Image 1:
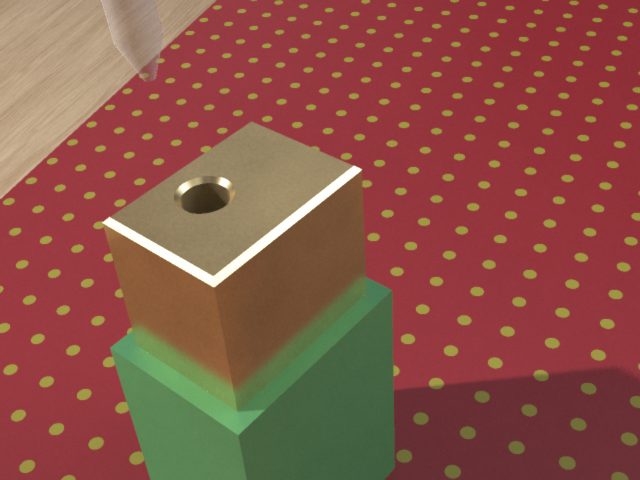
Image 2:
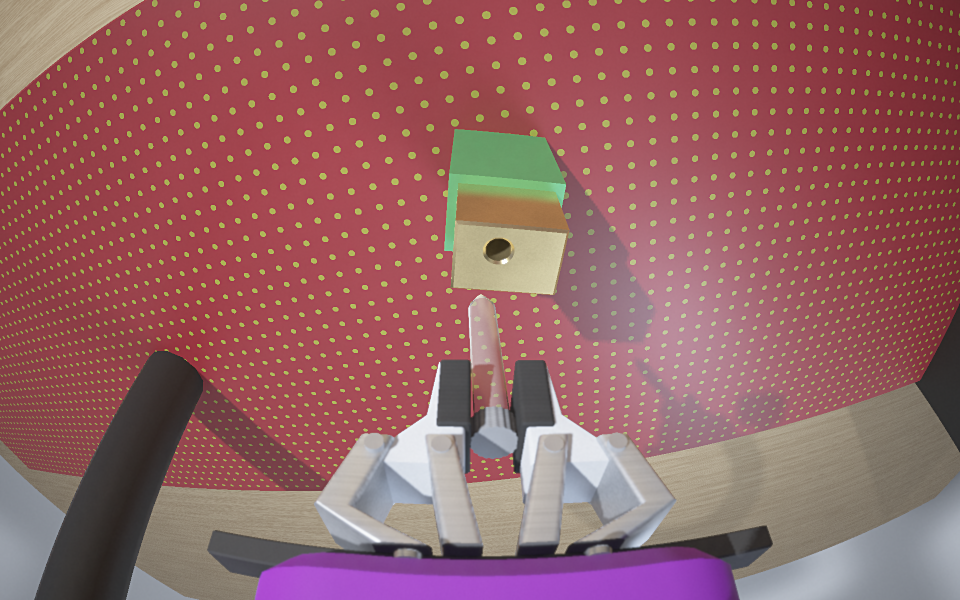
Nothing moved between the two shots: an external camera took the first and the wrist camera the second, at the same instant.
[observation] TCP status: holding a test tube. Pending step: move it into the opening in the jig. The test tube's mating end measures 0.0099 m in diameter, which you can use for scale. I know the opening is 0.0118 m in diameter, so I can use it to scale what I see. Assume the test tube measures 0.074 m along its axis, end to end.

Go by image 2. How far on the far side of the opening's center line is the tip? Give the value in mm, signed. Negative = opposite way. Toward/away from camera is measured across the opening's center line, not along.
-1.3
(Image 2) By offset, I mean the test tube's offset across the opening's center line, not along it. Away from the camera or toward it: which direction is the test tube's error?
Toward the camera.
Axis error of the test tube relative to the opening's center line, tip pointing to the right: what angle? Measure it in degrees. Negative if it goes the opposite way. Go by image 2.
-2
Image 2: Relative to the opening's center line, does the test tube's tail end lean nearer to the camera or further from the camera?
Nearer
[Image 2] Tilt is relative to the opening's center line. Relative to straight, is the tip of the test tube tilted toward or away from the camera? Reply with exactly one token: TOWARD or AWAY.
AWAY
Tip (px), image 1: (149, 78)
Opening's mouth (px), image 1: (204, 194)
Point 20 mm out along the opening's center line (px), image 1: (191, 122)
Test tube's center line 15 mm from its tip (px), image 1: (130, 8)
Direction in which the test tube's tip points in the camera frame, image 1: [0.14, 0.81, 0.57]
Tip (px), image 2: (480, 297)
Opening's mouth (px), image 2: (498, 251)
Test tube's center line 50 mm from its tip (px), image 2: (488, 383)
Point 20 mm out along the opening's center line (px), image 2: (500, 276)
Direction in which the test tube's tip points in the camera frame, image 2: [-0.04, -0.51, 0.86]
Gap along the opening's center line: 35.0 mm
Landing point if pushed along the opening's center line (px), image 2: (479, 249)
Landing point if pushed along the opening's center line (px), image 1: (177, 213)
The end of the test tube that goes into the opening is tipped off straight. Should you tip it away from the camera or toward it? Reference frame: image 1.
away
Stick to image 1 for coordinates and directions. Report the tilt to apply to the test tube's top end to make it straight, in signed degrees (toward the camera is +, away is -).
+7°
